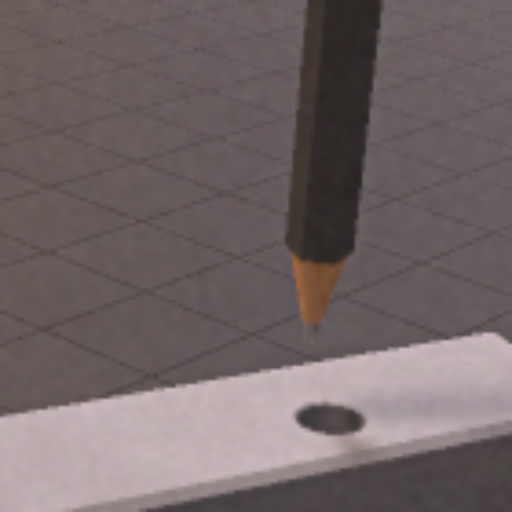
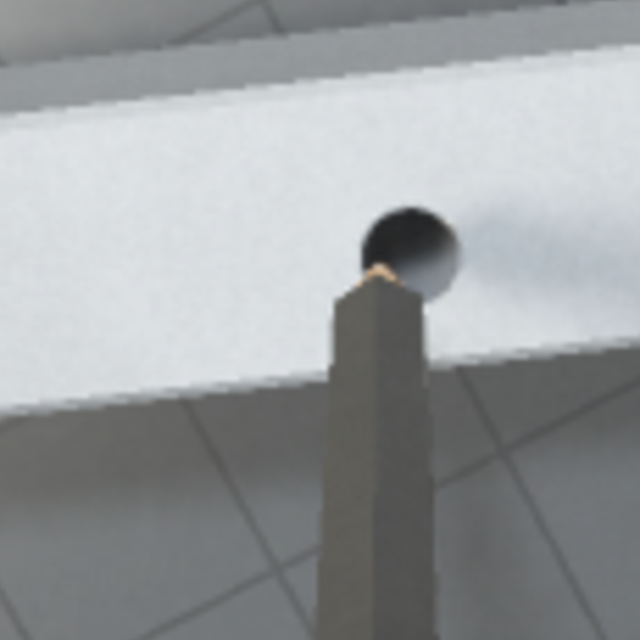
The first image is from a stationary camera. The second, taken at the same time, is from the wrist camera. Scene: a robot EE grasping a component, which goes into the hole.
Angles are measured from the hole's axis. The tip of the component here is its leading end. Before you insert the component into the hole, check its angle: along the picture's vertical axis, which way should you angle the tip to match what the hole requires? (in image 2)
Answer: Down
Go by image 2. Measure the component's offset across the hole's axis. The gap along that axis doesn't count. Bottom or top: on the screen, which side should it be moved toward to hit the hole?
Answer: bottom
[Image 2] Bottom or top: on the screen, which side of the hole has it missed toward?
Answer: top
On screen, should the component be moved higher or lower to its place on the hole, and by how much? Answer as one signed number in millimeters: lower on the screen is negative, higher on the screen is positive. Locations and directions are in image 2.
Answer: -1.3 mm
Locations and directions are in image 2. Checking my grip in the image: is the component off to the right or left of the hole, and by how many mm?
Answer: Left, 2.7 mm
